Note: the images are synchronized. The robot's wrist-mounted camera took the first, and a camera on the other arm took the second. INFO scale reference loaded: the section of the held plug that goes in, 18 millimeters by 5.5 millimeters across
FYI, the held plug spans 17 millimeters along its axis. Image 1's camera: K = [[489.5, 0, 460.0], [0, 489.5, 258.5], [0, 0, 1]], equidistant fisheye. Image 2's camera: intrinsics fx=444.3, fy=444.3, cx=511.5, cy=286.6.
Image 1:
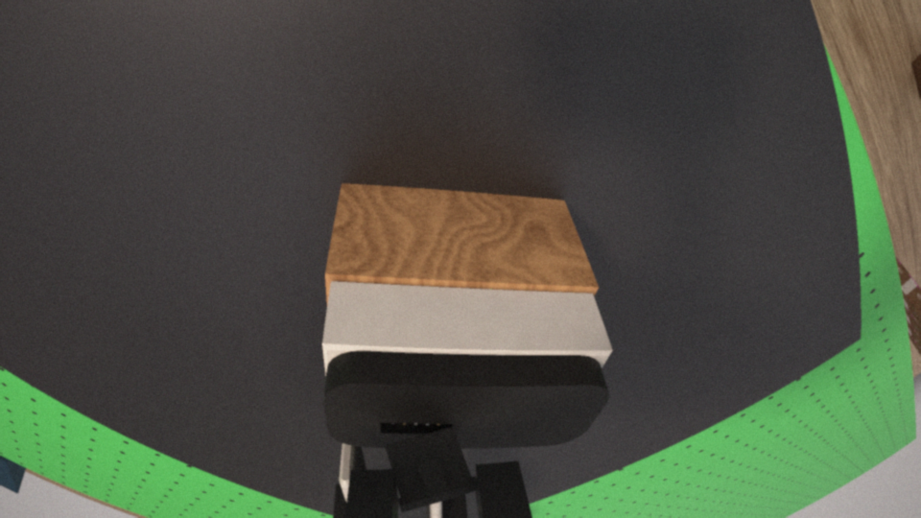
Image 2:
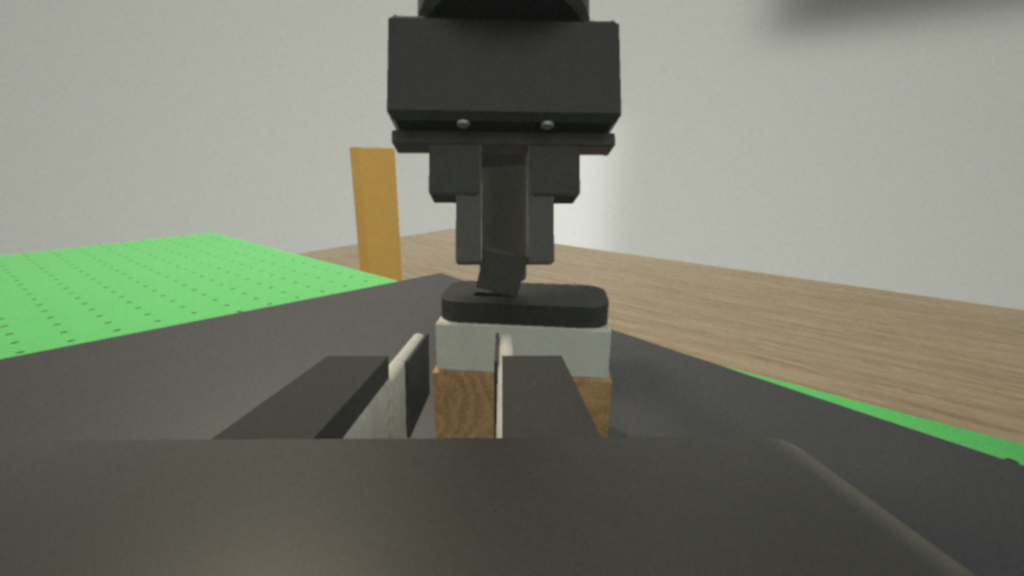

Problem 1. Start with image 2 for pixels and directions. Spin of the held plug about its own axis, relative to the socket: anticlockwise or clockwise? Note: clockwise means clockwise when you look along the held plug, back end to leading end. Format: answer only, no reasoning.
Anticlockwise
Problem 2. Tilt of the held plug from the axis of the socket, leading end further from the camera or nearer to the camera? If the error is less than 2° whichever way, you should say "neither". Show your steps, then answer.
If it were straight, the held plug would be seen about 73° from end-on
It's seen about 72° from end-on
Its back end leans 73 - 72 = 1° nearer to the camera, so its leading end points further from the camera
Answer: neither
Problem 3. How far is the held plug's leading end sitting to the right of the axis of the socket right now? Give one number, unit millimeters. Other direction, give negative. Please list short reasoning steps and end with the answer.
Leading end at (496, 290), socket at (494, 294)
Gap along the axis ≈ 2.4 mm
Pushed straight in, it lands at (496, 295)
Its miss has a component of 1.5 px to the right
Scale that way ≈ 2.3 px/mm
Offset = 1.5 / 2.3 = 0.7 mm
Answer: +0.7
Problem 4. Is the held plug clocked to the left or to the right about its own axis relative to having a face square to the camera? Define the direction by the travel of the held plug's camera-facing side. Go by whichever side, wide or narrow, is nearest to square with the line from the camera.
Right
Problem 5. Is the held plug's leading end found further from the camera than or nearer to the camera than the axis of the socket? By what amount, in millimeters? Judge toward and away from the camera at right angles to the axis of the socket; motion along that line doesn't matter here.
1.7 mm nearer
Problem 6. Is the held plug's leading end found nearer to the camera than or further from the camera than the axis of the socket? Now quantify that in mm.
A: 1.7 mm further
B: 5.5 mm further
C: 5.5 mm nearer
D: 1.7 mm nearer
D
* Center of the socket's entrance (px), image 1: (416, 429)
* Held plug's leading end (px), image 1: (419, 439)
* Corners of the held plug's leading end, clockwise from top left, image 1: (384, 444), (452, 425), (452, 434), (387, 452)
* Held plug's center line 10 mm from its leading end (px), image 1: (430, 473)
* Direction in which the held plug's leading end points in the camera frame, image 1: [-0.32, -0.67, 0.67]
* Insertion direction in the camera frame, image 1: [-0.08, -0.68, 0.73]
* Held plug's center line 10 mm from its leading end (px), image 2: (502, 268)
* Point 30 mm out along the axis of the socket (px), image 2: (494, 226)
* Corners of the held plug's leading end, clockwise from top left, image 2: (476, 283), (516, 293), (516, 297), (475, 287)
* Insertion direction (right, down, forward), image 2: [-0.01, 0.96, 0.28]
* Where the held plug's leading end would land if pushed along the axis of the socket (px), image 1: (418, 431)
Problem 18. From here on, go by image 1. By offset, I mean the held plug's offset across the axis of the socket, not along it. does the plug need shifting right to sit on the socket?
no
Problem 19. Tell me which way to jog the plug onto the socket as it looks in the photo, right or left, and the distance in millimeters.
Left, 0.7 millimeters
